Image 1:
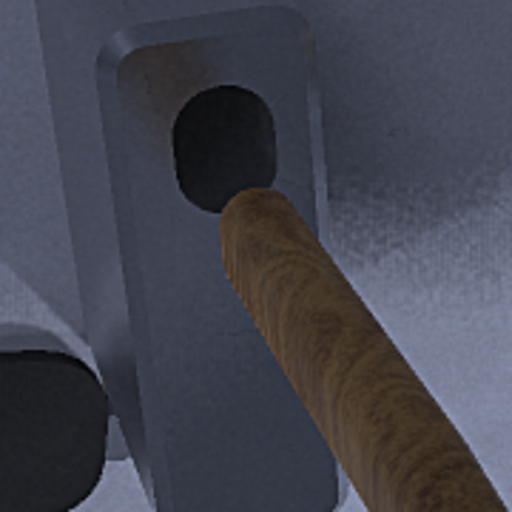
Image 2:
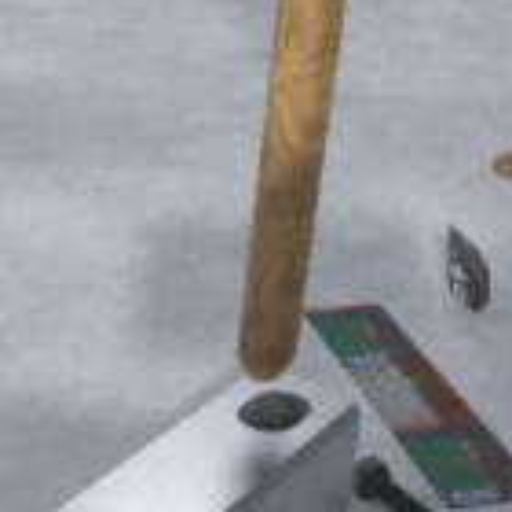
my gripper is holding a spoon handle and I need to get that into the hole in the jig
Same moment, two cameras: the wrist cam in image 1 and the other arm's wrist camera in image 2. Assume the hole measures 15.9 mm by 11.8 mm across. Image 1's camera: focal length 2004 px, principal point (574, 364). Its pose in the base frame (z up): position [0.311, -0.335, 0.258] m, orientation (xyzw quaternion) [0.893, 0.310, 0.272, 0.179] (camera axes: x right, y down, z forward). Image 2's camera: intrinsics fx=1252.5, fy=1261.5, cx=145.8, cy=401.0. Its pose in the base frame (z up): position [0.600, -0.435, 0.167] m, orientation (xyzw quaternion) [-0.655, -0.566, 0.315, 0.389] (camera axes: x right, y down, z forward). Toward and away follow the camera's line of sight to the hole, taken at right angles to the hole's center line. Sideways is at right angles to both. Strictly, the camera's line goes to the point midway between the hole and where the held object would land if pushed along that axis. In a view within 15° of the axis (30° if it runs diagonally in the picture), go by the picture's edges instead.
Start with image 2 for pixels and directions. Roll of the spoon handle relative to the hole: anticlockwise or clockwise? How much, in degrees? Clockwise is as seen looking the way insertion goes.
clockwise, 0.1°
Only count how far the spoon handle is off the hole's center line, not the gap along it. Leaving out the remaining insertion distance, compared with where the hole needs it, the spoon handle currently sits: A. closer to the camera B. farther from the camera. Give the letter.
A
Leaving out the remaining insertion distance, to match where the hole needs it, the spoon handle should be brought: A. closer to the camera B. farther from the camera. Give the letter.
B
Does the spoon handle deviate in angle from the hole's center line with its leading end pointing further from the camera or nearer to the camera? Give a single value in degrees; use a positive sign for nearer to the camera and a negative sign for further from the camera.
4.4
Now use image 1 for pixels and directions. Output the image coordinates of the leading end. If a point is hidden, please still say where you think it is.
(251, 228)
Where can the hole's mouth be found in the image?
(225, 150)
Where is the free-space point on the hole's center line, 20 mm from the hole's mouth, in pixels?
(270, 227)
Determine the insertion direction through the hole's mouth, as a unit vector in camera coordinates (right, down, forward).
[-0.37, -0.49, 0.79]
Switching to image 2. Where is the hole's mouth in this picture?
(274, 411)
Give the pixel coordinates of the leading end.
(264, 374)
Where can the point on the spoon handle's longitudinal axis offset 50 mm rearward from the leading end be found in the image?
(301, 87)
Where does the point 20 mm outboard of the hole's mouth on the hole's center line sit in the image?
(283, 311)
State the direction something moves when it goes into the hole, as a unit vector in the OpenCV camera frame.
[-0.03, 0.87, 0.50]
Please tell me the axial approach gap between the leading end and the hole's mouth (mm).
9.8 mm
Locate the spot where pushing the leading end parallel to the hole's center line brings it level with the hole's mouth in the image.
(259, 422)
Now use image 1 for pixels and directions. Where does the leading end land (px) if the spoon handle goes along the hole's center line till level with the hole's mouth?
(230, 191)
